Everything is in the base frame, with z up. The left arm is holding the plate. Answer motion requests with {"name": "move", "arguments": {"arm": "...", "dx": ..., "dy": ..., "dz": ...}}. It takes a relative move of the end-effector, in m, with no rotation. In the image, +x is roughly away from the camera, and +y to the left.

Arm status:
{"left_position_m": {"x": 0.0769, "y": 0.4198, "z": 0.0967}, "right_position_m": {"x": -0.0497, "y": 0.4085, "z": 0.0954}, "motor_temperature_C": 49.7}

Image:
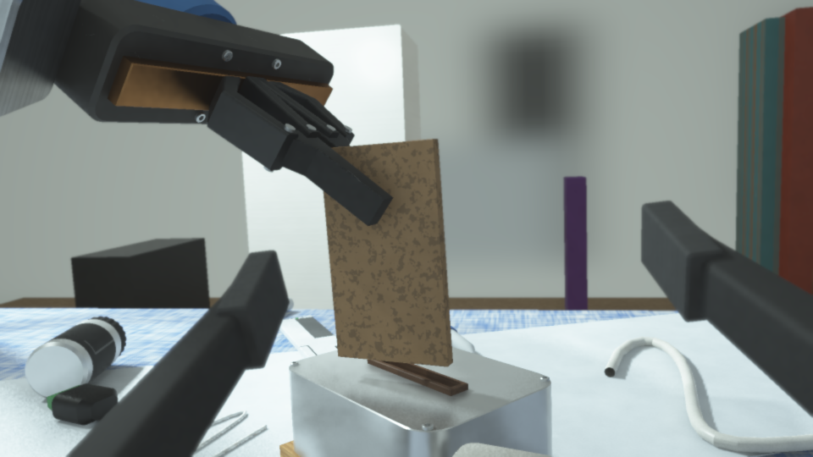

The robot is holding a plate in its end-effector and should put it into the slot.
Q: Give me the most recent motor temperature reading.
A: 49.7 C
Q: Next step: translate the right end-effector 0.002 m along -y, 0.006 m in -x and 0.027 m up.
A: {"name": "move", "arguments": {"arm": "right", "dx": -0.0060, "dy": -0.0020, "dz": 0.0270}}
